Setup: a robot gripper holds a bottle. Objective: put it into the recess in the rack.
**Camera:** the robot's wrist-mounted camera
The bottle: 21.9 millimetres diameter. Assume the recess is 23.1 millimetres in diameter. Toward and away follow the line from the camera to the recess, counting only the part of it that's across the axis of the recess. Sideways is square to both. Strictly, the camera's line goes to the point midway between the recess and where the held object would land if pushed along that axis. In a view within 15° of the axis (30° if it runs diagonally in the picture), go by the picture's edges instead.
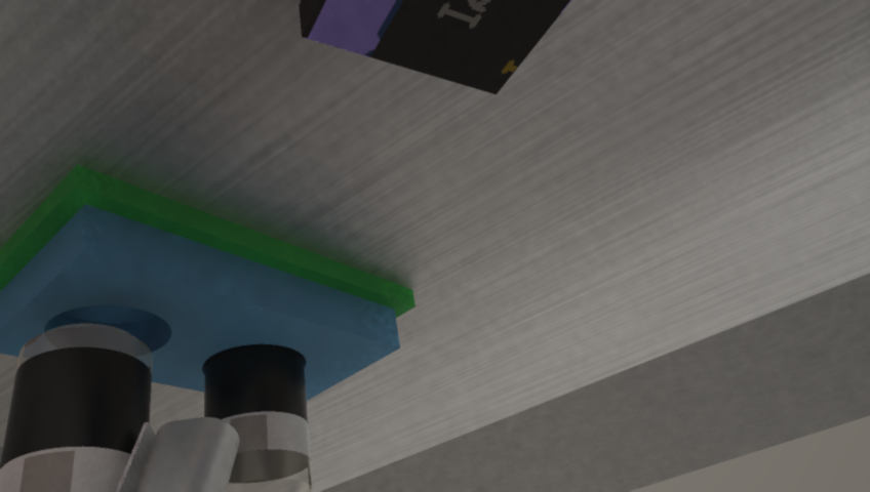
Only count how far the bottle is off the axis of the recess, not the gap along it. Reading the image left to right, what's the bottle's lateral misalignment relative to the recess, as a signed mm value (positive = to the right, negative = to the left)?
-3 mm
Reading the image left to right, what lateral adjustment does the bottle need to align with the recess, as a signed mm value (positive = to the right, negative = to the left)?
+3 mm
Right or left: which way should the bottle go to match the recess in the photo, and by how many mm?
Right, 3 mm
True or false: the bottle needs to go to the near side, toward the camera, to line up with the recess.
False
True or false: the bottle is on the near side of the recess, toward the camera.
True
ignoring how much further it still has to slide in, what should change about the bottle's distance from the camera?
make it farther
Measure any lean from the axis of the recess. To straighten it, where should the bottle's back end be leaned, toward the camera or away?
It should be leaned away from the camera.
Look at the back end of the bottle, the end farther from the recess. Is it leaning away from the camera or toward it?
Toward it
